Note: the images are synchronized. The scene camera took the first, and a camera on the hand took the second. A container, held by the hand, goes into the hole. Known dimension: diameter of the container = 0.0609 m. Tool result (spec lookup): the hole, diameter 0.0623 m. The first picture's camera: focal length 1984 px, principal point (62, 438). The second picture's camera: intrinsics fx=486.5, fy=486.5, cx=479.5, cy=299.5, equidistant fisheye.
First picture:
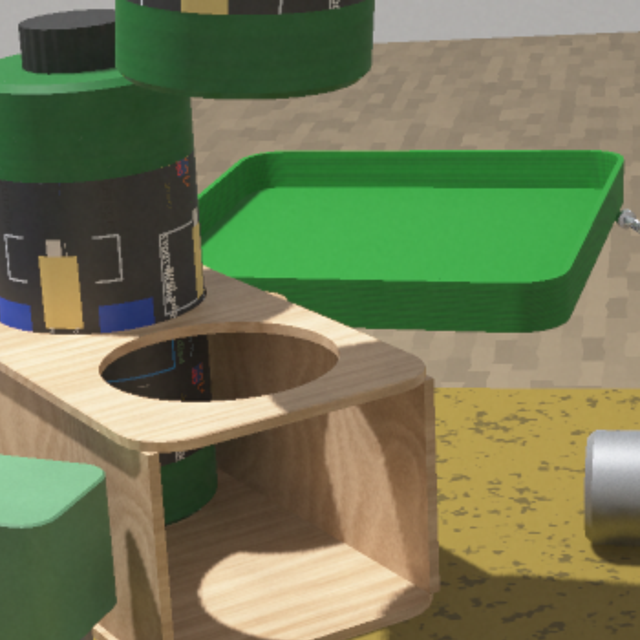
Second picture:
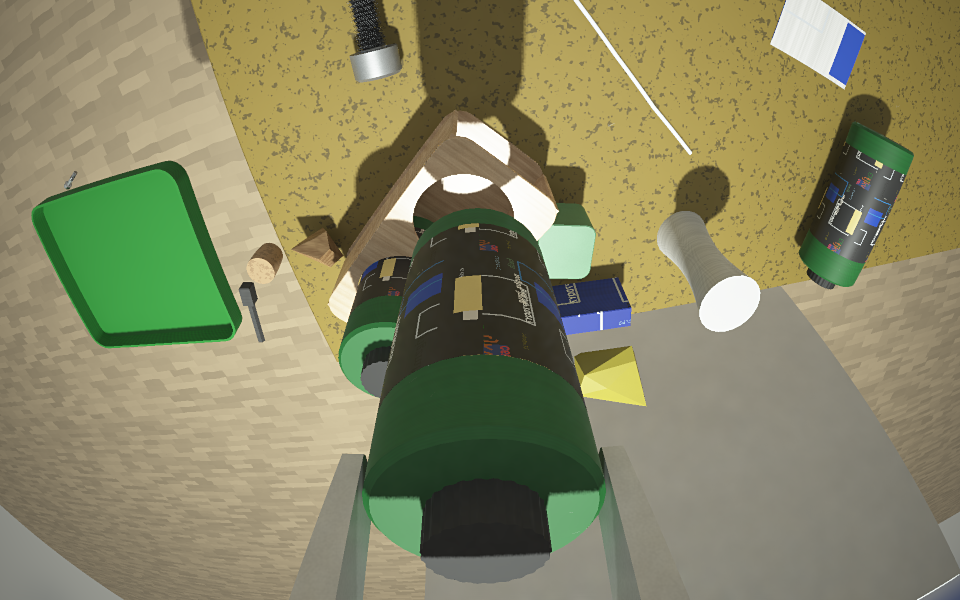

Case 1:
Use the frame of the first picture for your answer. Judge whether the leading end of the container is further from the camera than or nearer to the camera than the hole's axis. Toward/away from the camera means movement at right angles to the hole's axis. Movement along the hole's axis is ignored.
nearer
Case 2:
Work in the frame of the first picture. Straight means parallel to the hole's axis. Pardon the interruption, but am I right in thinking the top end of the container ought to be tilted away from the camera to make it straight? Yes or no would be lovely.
Yes
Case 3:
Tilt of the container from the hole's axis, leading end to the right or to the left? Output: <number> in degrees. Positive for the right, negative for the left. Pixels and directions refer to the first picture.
-5
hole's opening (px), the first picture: (218, 359)
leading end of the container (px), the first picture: (242, 72)
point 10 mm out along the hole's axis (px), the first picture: (216, 323)
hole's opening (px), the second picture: (463, 221)
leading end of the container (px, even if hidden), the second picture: (477, 268)
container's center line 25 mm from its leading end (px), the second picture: (478, 296)
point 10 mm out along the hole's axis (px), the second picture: (463, 229)
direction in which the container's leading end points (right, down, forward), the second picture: [-0.02, -0.52, 0.86]
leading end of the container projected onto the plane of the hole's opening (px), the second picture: (475, 200)
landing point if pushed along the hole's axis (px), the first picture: (260, 372)
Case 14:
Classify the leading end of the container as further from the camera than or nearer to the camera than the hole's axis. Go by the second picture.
nearer
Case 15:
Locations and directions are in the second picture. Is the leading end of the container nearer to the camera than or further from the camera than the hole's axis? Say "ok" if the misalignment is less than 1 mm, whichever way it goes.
nearer
